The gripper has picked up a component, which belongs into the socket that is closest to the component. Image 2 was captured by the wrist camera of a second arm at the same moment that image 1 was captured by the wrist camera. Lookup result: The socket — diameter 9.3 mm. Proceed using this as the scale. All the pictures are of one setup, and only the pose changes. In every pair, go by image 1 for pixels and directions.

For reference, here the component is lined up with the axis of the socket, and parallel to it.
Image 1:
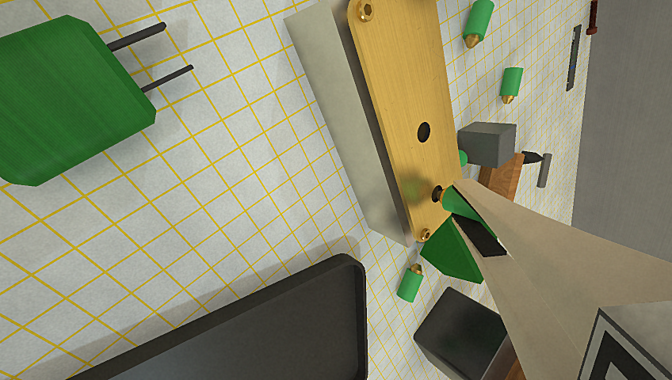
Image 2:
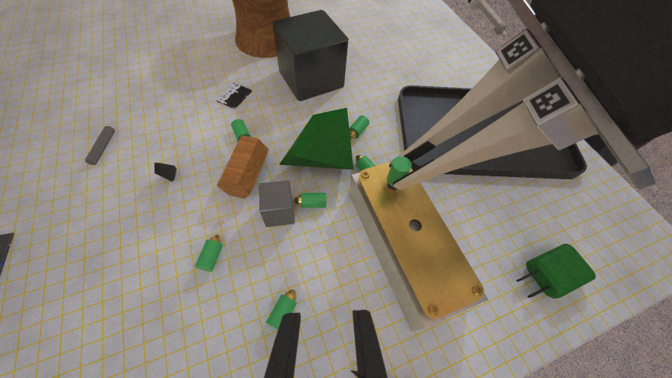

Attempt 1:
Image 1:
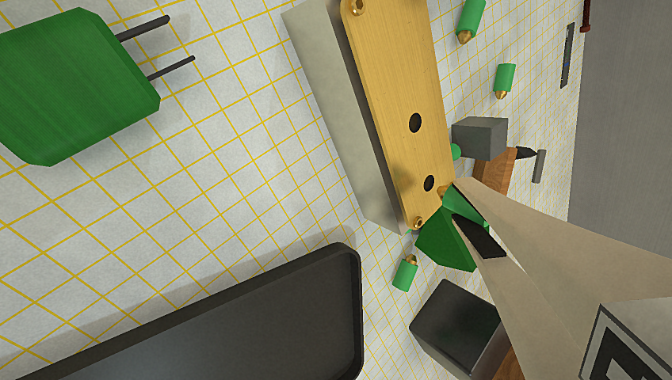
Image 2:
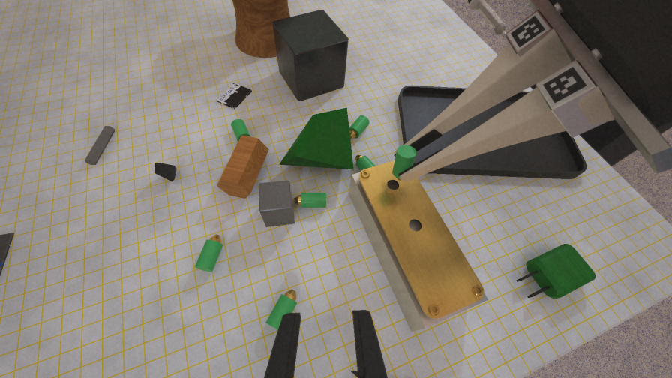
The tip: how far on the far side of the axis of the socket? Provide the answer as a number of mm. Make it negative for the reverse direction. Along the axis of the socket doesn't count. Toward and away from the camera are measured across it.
-3

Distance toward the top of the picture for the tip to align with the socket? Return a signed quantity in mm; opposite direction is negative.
2

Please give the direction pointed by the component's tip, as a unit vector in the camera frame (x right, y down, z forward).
[-0.64, -0.40, 0.66]
